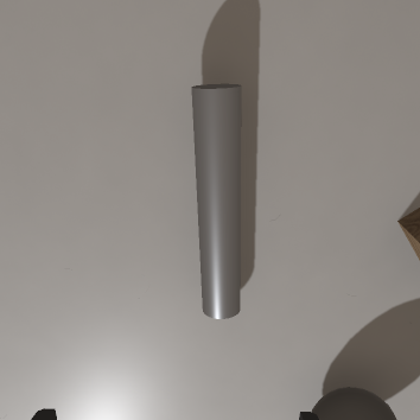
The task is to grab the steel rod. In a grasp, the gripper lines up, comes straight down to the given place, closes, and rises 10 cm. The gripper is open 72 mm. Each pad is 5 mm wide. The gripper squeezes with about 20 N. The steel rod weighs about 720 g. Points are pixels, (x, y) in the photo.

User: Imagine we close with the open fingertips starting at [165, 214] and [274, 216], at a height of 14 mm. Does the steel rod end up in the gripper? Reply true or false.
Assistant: true
